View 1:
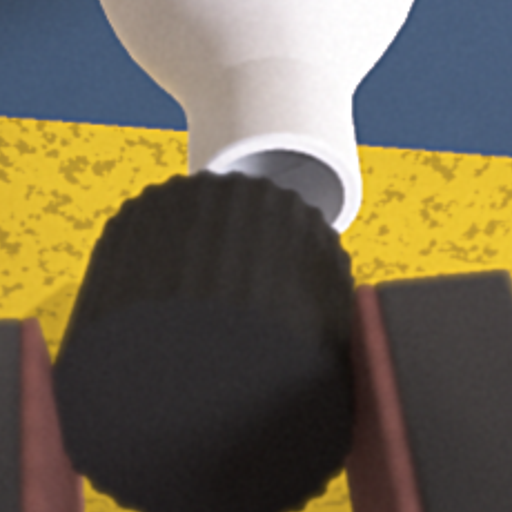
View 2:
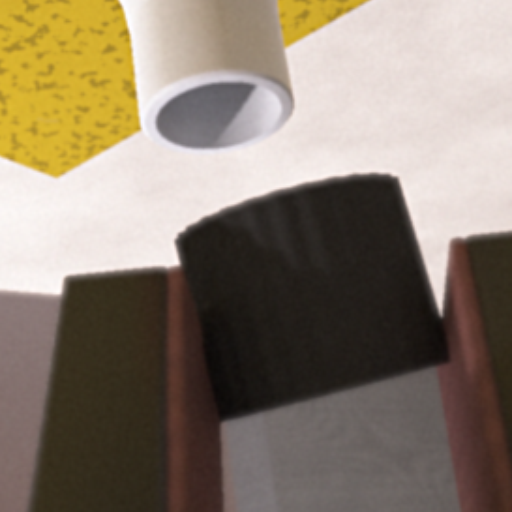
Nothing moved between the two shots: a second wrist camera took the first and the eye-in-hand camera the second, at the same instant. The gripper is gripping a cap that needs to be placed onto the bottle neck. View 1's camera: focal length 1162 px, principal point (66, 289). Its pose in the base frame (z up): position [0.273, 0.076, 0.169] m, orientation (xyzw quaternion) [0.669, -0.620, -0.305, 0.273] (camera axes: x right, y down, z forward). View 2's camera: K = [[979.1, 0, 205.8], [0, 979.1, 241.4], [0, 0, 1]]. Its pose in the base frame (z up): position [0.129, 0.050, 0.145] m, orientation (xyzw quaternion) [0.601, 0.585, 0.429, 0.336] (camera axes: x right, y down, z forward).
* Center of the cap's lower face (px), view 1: (219, 285)
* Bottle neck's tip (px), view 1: (274, 201)
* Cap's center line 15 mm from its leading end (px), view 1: (198, 411)
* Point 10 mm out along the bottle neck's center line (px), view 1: (280, 290)
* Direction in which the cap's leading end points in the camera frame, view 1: [0.20, -0.57, 0.80]
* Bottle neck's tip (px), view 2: (218, 117)
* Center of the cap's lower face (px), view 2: (286, 213)
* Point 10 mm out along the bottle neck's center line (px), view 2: (232, 214)
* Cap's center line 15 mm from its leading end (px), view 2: (332, 379)
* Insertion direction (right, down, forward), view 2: [-0.12, -0.91, 0.41]
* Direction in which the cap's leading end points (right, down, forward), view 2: [-0.25, -0.95, 0.19]
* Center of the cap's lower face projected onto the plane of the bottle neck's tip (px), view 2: (269, 114)
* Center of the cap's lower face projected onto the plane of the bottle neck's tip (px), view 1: (217, 194)
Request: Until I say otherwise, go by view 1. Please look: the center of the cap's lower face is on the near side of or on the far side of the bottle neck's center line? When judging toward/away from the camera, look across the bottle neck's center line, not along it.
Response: Near side
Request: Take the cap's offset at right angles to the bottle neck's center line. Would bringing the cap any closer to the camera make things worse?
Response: Yes
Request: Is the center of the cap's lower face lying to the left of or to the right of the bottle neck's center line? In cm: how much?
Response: Left, 0.5 cm
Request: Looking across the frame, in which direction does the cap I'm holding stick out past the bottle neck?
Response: To the left.
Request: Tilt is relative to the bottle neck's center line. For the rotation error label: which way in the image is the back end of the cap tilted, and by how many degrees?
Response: Left, 6°
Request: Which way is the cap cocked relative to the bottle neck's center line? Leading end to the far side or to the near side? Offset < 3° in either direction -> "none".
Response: Far side
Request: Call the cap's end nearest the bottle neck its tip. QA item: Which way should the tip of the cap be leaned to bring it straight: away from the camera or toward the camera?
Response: The tip should be leaned 14° toward the camera.
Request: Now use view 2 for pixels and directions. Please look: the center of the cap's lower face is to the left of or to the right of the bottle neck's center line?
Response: Right
